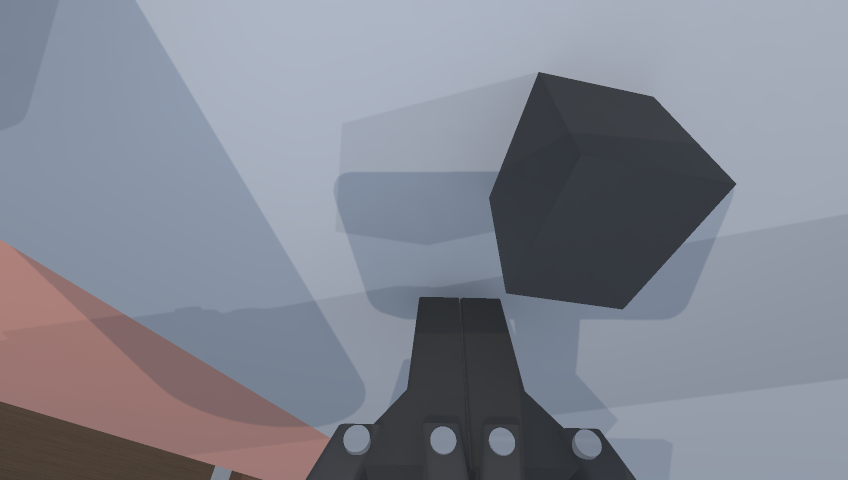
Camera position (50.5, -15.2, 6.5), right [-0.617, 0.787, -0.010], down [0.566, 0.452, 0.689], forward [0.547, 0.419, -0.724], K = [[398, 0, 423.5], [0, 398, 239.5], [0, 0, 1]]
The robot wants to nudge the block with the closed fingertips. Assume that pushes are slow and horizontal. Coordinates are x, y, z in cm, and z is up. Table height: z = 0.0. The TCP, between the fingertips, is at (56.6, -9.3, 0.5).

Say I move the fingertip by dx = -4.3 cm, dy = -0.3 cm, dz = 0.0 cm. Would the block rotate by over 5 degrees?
Yes

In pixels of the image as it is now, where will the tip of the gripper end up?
(591, 209)

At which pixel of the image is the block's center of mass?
(581, 192)

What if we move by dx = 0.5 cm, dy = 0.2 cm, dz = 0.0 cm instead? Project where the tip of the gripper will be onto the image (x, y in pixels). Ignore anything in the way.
(452, 328)
